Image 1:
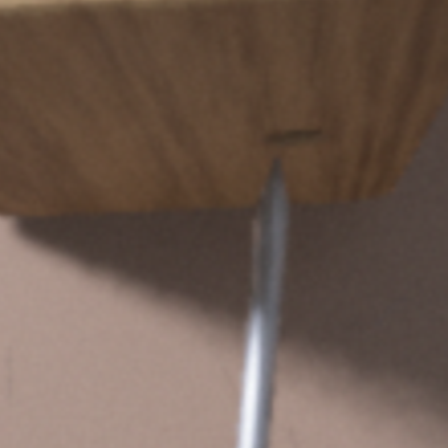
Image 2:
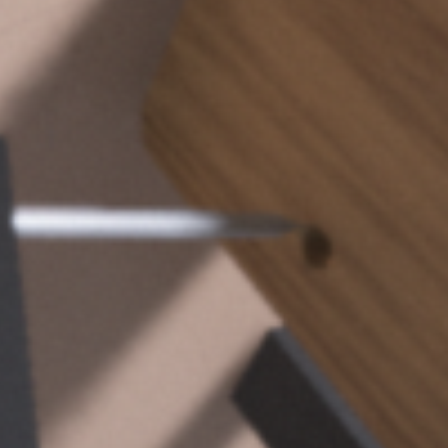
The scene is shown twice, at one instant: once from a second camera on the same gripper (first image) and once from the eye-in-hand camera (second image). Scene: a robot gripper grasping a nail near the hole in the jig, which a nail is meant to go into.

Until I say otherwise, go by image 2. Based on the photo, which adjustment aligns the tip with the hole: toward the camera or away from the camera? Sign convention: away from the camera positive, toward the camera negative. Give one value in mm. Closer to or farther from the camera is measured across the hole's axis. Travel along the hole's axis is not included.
-0.2
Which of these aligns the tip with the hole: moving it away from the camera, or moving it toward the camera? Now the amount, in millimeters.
toward, 0.2 mm
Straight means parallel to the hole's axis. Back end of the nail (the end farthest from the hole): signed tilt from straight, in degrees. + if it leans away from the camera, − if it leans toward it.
-5.0°
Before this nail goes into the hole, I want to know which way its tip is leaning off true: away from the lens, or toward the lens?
Away from the lens
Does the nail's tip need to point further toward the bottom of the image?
No
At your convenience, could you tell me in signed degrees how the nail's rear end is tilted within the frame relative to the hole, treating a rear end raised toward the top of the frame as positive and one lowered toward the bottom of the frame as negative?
+4.2°
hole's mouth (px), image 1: [297, 138]
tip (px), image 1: [277, 157]
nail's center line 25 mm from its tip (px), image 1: [257, 395]
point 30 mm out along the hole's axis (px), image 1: [306, 431]
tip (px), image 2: [300, 225]
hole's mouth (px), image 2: [312, 249]
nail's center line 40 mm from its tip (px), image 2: [67, 222]
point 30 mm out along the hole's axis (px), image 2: [133, 267]
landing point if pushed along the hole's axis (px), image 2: [307, 225]
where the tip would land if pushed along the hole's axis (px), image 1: [276, 144]
